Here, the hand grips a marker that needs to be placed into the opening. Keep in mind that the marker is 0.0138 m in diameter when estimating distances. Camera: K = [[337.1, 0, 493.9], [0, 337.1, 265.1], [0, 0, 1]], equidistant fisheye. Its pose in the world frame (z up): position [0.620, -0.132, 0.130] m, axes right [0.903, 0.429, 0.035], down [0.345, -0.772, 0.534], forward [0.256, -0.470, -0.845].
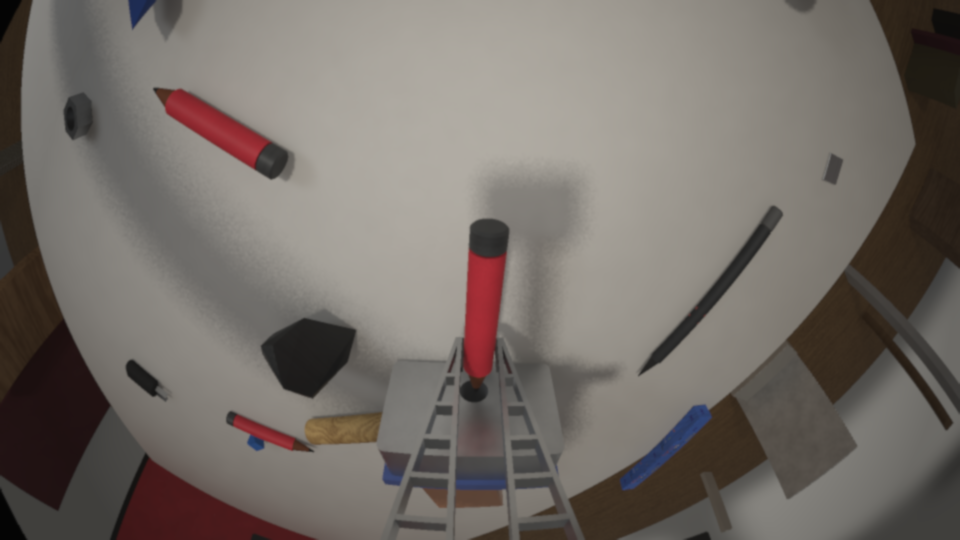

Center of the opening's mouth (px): [473, 390]
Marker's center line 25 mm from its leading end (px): [478, 359]

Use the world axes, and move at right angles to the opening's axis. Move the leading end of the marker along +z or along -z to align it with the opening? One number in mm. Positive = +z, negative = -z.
-3.4

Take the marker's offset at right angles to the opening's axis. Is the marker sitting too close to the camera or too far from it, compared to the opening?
Too close

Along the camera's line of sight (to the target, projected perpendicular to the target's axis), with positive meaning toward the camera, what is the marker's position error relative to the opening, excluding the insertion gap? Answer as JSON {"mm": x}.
{"mm": 3.4}
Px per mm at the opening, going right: 1.9

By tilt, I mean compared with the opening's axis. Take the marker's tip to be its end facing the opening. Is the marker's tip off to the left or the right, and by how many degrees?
The left, 2°

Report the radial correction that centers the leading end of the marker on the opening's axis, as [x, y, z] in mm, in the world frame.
[-0.9, -0.4, -3.4]
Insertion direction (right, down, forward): [-0.05, 0.85, 0.53]

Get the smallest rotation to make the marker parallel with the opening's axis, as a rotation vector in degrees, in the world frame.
[0, 0, 2]

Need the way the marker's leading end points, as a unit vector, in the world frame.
[0.35, -0.94, 0.00]
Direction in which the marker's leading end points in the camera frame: [-0.09, 0.84, 0.53]
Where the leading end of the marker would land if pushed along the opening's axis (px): [475, 396]
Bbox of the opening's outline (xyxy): [459, 379, 488, 402]
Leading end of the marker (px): [475, 391]
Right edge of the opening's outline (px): [488, 391]
